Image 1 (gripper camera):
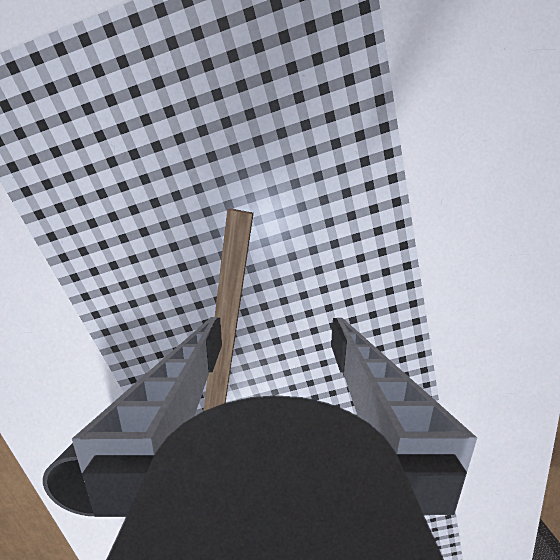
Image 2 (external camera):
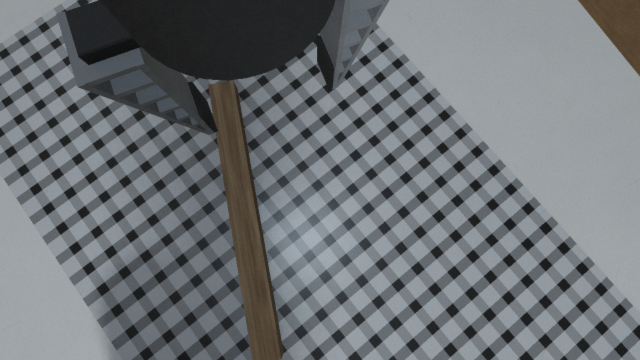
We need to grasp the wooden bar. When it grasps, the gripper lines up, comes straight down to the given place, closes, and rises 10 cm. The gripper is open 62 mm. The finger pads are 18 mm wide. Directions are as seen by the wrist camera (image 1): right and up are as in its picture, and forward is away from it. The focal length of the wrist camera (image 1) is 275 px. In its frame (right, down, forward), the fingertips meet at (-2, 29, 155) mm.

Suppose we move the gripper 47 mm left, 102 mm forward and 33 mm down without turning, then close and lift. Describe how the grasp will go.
It's held firmly, and lifts cleanly.
